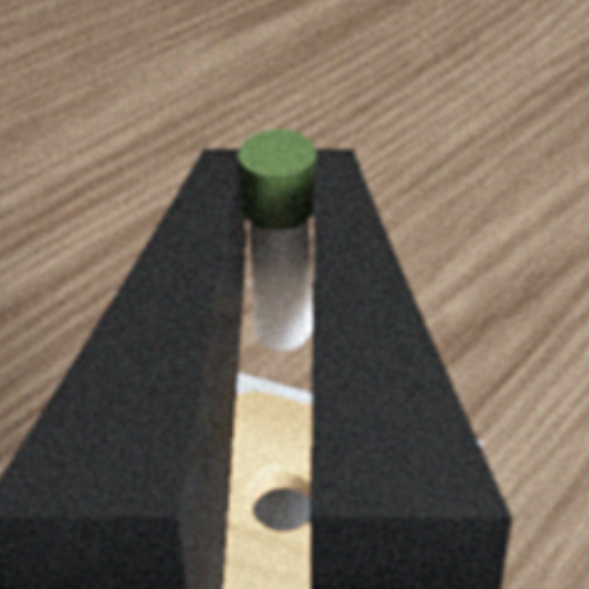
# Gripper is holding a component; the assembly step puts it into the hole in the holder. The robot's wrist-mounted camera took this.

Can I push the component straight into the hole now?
Yes. It's lined up and straight, so push it straight in.
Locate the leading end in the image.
(282, 330)
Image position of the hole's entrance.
(282, 496)
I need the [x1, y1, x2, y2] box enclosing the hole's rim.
[249, 468, 315, 527]
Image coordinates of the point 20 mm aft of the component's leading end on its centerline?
(279, 235)
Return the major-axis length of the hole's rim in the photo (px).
66 px
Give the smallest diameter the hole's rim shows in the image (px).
59 px
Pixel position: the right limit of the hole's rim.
(315, 496)
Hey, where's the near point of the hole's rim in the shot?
(282, 527)
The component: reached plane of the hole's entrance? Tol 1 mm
no
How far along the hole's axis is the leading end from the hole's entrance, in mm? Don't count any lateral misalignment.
41.0 mm
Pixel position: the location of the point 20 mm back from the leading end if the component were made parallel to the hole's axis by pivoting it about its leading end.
(282, 233)
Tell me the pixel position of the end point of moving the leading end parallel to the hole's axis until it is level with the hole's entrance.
(282, 496)
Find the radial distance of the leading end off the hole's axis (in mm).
0.0 mm
